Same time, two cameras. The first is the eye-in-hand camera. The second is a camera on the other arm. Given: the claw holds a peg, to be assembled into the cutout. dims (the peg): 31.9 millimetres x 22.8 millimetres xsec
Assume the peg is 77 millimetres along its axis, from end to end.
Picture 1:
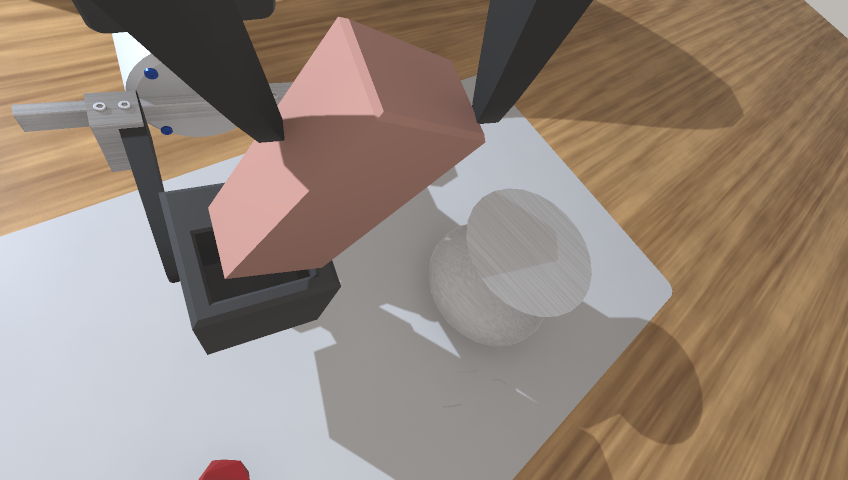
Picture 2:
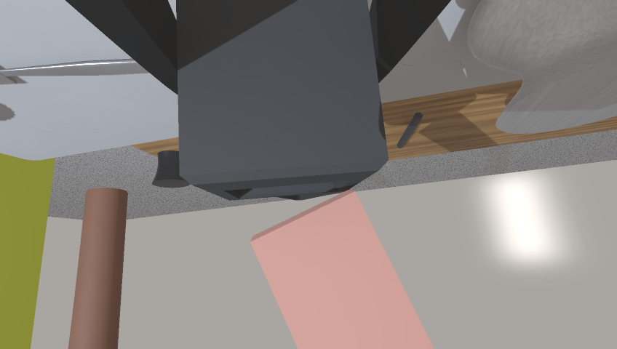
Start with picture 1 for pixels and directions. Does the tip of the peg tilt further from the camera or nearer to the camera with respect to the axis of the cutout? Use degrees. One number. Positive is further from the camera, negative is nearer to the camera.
-7
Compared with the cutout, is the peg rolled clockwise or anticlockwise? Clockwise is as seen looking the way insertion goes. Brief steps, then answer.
Across its tip, its midline runs from [259, 212] to [275, 270]
Matched to the cutout, that would run from [258, 212] to [276, 270]
So it's rolled about 2° clockwise
So: clockwise
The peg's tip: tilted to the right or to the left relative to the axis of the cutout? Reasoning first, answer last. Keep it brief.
Tip at [267, 241]
50 mm back along its center line: [350, 156]
If it were straight, that would be at [277, 158]
The difference has a component of 75.1 px to the right
At about 4.48 px/mm, that's 75.1 / 4.48 = 16.8 mm
Its back end leans asin(16.8 / 50) = 20° that way, so its tip points to the left
So: left
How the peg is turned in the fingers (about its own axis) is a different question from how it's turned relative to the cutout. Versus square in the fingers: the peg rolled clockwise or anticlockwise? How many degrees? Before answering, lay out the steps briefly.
Across its tip, its midline runs from [259, 212] to [275, 270]
Square in the fingers, that would run from [268, 214] to [265, 270]
So it's rolled about 17° anticlockwise
So: 17° anticlockwise
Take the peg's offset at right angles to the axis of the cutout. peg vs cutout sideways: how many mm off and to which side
2.6 mm, right
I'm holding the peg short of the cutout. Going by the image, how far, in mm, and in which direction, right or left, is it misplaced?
2.6 mm, right
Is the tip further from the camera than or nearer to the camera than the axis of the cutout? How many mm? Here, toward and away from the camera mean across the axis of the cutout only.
1.9 mm further
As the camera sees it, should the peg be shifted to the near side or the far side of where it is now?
the near side
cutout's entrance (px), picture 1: [257, 254]
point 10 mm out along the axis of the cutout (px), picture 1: [258, 243]
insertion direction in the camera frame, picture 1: [-0.36, 0.37, 0.86]
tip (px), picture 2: [299, 213]
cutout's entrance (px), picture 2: [288, 190]
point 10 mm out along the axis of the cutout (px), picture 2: [290, 222]
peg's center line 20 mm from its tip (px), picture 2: [328, 273]
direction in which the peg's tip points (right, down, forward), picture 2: [-0.43, -0.89, 0.12]
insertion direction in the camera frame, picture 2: [-0.09, -0.98, 0.16]
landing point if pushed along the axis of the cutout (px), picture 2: [297, 189]
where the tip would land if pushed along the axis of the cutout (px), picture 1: [266, 249]
